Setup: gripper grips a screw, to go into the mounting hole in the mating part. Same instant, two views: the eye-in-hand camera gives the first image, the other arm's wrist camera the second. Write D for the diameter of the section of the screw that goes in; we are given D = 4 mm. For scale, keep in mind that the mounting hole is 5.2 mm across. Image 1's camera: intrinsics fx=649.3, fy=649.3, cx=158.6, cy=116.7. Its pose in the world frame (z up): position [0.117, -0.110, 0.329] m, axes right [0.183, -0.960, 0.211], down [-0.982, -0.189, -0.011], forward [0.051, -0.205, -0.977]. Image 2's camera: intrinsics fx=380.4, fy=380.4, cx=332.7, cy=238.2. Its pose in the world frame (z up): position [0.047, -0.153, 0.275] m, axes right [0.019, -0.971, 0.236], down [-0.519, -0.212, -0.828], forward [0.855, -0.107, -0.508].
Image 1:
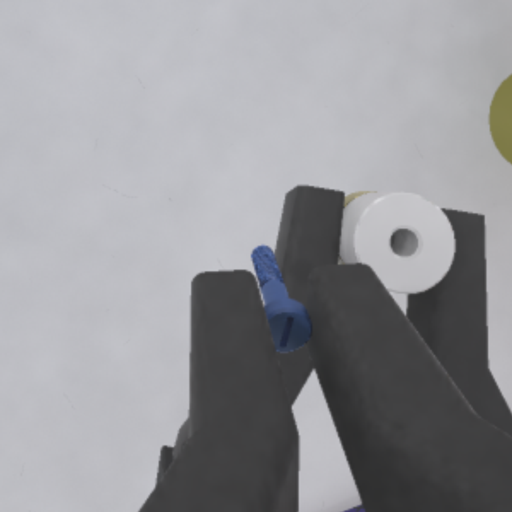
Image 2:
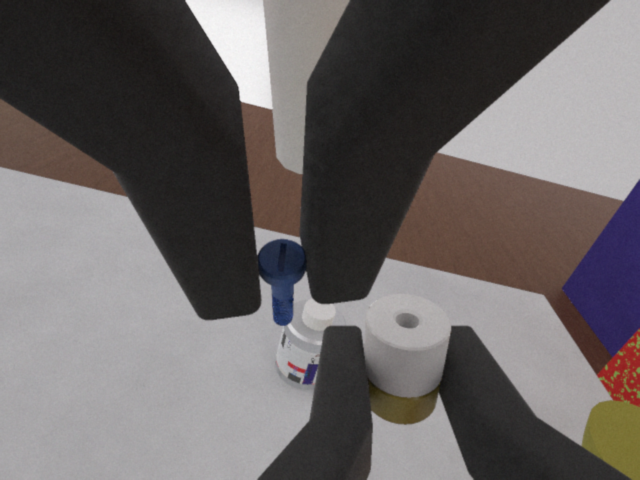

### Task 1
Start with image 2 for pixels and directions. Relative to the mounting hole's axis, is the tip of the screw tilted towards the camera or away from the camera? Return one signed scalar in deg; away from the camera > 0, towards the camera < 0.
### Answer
24
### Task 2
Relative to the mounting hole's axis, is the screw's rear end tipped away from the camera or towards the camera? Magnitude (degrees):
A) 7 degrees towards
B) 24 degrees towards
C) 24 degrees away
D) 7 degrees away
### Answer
B
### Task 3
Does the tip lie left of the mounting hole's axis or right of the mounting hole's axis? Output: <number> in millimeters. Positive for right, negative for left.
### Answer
-26
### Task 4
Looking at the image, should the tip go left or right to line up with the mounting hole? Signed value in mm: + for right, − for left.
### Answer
26
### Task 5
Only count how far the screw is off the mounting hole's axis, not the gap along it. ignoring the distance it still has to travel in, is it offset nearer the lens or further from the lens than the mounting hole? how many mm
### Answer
nearer the lens, 7 mm
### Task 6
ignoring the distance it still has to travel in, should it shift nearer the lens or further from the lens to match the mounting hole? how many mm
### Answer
further from the lens, 7 mm
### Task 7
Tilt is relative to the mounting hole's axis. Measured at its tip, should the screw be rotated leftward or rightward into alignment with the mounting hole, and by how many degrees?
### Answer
Rightward, 7°
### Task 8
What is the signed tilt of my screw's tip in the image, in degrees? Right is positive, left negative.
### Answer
-7°
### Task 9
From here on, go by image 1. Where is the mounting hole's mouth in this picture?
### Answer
(405, 243)
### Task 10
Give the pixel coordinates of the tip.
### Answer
(262, 254)
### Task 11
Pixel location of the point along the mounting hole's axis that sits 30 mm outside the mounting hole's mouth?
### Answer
(485, 263)
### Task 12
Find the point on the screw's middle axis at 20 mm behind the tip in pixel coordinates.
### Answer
(285, 327)
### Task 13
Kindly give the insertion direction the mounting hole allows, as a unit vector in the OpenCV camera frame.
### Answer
[0.01, 0.10, 0.99]
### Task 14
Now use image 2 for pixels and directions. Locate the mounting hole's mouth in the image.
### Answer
(407, 318)
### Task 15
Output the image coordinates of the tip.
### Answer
(283, 317)
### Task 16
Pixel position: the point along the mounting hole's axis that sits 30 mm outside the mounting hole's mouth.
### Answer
(423, 187)
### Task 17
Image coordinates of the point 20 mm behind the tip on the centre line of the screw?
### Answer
(282, 260)
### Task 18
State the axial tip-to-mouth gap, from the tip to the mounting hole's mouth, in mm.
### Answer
5 mm
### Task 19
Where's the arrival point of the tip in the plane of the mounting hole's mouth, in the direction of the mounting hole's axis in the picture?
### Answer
(284, 337)
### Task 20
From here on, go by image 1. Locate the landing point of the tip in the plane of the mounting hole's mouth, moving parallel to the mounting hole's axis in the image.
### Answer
(258, 251)
